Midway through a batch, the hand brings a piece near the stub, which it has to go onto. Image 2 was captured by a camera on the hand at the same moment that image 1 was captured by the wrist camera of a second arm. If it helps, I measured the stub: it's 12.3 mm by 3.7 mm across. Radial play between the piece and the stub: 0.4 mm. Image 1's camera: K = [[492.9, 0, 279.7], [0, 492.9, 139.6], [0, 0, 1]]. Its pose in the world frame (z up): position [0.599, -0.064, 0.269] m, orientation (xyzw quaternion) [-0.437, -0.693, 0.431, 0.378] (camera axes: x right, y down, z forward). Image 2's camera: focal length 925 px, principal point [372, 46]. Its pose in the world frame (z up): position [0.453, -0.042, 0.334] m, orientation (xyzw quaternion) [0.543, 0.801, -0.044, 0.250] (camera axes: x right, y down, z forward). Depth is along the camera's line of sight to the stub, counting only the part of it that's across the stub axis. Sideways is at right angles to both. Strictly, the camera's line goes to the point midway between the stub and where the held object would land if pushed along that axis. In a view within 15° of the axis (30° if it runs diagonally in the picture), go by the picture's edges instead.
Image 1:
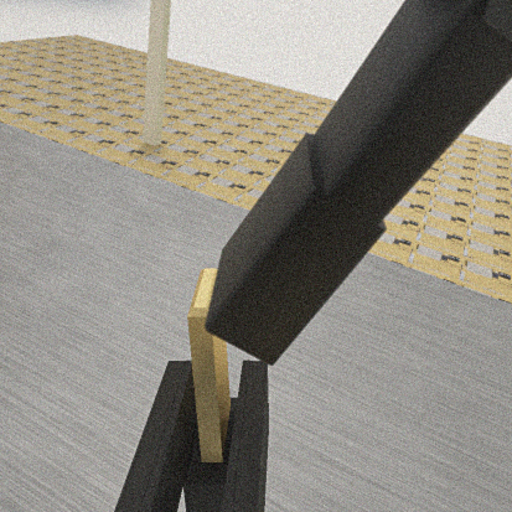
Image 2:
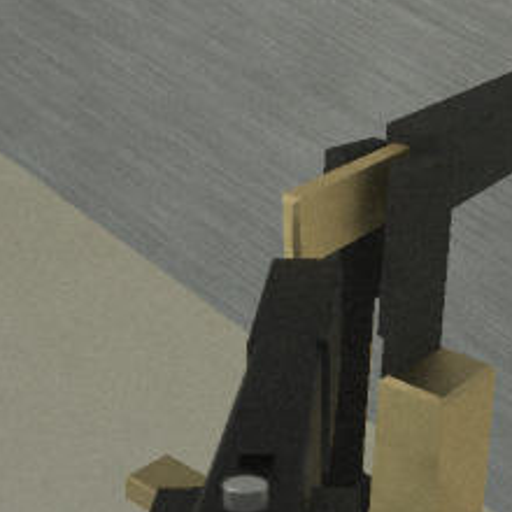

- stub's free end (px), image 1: [205, 286]
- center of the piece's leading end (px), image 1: [244, 301]
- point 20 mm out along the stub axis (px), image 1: [196, 176]
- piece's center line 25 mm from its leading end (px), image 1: [347, 168]
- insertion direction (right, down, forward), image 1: [0.02, 0.94, 0.34]
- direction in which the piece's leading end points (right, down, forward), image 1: [-0.55, 0.78, 0.28]
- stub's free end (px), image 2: [288, 233]
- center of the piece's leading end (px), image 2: [306, 315]
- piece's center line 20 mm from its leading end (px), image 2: [292, 389]
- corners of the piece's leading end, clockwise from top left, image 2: [271, 257], [340, 258], [340, 372], [273, 371]
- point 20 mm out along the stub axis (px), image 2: [195, 280]
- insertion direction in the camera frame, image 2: [0.59, -0.17, 0.79]
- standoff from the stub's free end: 5 mm
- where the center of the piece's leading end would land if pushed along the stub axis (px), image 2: [325, 303]
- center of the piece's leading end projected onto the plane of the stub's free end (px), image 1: [245, 328]
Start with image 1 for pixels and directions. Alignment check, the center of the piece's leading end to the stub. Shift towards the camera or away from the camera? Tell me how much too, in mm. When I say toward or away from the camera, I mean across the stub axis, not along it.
11 mm away
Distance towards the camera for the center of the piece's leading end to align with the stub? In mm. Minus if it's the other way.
-11
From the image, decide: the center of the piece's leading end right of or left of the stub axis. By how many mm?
6 mm right
